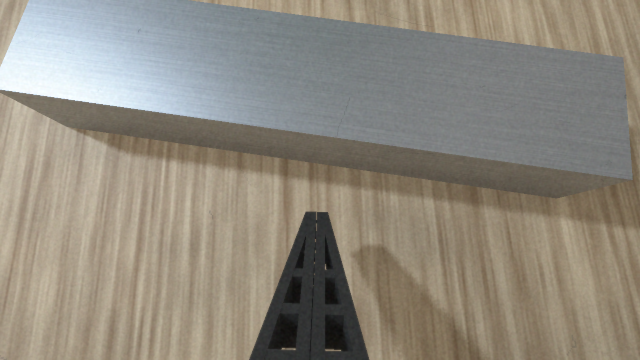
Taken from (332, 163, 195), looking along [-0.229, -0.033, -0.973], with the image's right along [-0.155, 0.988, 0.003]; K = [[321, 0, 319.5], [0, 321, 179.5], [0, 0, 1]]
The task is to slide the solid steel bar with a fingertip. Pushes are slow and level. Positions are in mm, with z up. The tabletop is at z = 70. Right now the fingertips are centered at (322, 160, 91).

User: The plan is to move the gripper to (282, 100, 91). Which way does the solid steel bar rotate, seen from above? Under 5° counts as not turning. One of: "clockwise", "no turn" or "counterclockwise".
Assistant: clockwise

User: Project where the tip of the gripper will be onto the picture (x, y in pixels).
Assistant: (167, 86)

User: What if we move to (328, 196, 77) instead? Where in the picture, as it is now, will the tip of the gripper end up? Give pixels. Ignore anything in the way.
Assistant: (411, 257)

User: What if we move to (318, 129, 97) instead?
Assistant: (221, 190)

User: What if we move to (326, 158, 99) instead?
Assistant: (305, 231)

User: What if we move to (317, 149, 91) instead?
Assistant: (286, 201)
